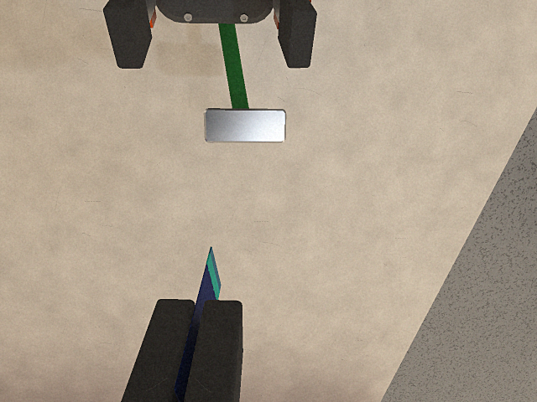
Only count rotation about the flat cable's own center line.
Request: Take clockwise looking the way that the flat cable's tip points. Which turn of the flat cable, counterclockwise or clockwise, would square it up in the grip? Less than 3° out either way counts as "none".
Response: Clockwise
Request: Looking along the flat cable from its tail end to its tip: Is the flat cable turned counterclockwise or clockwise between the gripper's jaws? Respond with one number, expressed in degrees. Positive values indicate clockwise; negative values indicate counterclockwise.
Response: -8
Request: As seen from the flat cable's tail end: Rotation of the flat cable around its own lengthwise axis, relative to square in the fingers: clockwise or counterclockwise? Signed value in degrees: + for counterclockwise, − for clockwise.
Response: 8
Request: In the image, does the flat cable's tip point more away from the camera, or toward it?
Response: Away
